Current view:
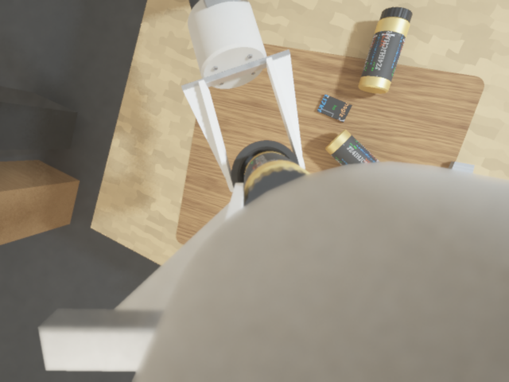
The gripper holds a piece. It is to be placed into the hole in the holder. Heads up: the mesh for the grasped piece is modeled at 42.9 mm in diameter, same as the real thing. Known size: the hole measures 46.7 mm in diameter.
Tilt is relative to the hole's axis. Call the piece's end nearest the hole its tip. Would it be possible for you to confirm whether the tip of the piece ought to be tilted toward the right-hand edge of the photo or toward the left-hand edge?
It ought to be tilted toward the right-hand edge.
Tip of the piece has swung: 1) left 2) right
1
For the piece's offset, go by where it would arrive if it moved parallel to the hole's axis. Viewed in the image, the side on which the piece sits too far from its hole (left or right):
Right
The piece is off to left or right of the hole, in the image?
Right
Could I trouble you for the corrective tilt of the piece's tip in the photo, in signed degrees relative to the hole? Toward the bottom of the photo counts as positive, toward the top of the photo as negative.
+7°
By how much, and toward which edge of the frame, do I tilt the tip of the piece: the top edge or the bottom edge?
7° toward the bottom edge
